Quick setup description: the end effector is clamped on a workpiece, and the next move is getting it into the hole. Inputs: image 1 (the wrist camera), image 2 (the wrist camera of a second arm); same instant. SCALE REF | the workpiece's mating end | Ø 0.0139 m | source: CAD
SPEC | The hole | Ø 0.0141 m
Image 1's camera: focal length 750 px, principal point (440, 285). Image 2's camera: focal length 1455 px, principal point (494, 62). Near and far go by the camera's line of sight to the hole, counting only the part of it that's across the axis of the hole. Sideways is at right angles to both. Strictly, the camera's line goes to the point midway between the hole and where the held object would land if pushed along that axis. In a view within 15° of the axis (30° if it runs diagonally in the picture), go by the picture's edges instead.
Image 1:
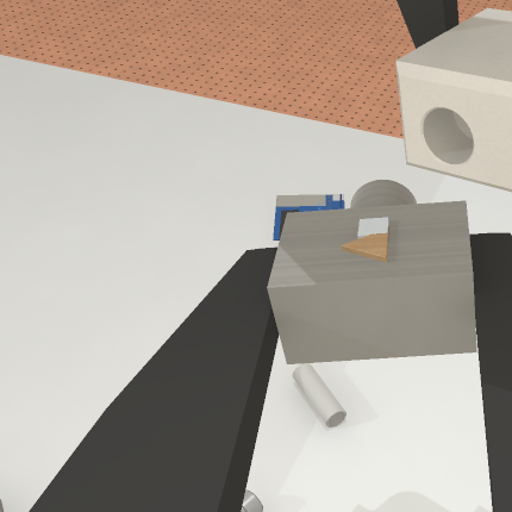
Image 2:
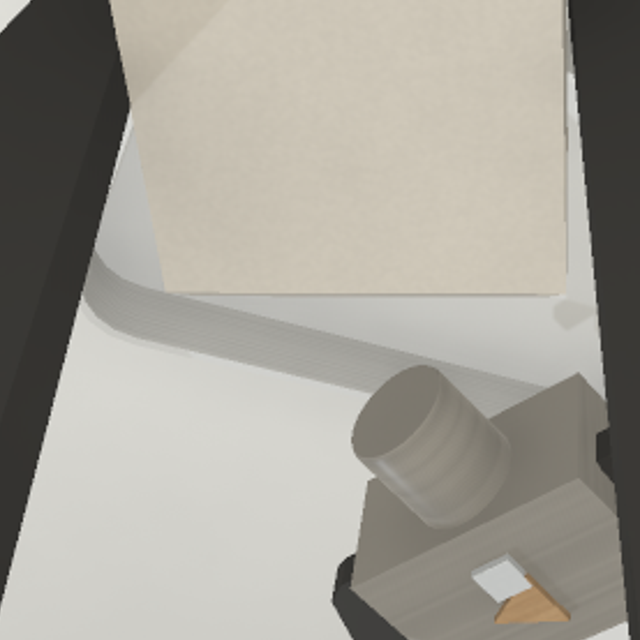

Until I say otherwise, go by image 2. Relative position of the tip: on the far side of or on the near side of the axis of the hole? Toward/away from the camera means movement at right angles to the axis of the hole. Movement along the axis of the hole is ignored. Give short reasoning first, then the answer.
Image 2: tip at (395, 410), hole at (339, 217)
Image 1: tip at (384, 207), hole at (446, 137)
Let g be the gap along the axis, d the offset away from image 2's camera, and s the offset to the right in image 2
s ≈ 4.0 mm
In image 2 it looks 23.3 mm out along the axis: 0.81 g - 0.59 d + 0.01 s = 23.3
In image 1 it looks 18.8 mm out along the axis: 0.67 g + 0.58 d - 0.46 s = 18.8
Solving: g = 29.7 mm, d = 1.3 mm
Final answer: far side
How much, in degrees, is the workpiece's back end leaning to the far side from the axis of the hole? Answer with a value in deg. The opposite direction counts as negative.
-7
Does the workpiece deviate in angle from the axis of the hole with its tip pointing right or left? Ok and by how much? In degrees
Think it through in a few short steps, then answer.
Tip at (395, 410)
30 mm back along its center line: (543, 556)
If it were straight, that would be at (411, 583)
The difference has a component of 132.3 px right
At about 7.87 px/mm, that's 132.3 / 7.87 = 16.8 mm
Its back end leans asin(16.8 / 30) = 34° that way, so its tip points left
Final answer: 34° left
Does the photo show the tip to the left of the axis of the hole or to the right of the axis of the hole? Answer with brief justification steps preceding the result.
Tip at (395, 410), hole at (339, 217)
Gap along the axis ≈ 29.6 mm
Pushed straight in, it lands at (375, 206)
Its miss has a component of 37.1 px right
Scale that way ≈ 9.39 px/mm
Offset = 37.1 / 9.39 = 4.0 mm
Final answer: right
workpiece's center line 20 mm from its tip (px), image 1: (380, 263)
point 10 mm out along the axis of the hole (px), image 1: (422, 155)
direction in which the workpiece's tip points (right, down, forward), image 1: [-0.02, -0.61, 0.80]
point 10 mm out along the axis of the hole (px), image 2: (347, 290)
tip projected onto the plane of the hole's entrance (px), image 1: (460, 148)
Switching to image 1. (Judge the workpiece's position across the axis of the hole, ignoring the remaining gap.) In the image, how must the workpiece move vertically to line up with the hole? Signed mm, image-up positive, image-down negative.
+3.9 mm
